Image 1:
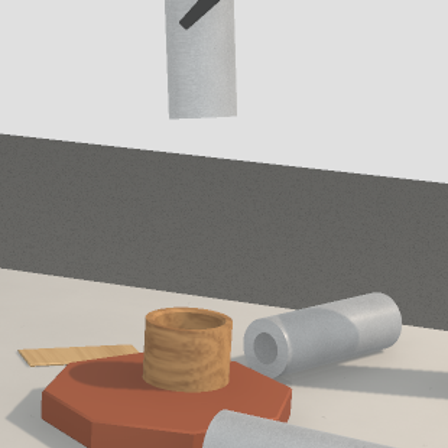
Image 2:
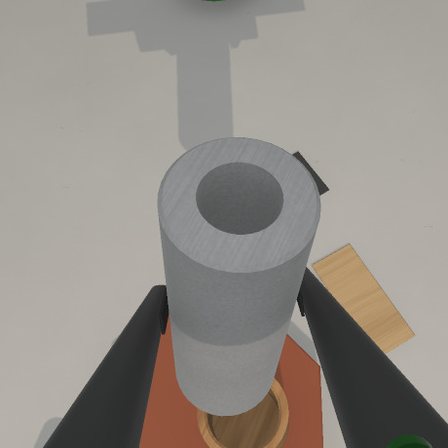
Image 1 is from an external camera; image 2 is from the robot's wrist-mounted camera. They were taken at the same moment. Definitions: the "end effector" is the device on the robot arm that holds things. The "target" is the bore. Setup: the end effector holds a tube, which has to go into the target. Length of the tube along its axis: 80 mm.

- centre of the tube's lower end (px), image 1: (203, 117)
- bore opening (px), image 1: (189, 319)
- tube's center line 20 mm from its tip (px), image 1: (201, 65)
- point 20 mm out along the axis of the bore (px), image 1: (191, 271)
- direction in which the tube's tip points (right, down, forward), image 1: [0.04, 0.98, 0.18]
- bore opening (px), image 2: (242, 411)
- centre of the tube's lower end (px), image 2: (225, 364)
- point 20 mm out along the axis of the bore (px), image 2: (238, 402)
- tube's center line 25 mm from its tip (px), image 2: (228, 328)
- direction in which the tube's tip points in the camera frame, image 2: [-0.06, 0.58, 0.81]
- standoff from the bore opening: 83 mm
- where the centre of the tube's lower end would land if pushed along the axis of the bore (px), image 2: (245, 413)
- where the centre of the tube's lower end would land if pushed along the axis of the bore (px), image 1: (191, 318)

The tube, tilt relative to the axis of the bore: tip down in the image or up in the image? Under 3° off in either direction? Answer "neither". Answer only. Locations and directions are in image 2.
down

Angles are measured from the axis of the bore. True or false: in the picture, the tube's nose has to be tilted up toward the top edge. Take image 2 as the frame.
True

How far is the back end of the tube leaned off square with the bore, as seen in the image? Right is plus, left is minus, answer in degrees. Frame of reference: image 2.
7°

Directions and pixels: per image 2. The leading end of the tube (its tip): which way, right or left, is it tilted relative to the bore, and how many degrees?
Left, 7°

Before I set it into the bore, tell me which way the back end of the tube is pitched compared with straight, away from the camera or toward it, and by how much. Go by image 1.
Away from the camera by 8°

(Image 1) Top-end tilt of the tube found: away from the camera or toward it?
The top end is tilted 8° away from the camera.
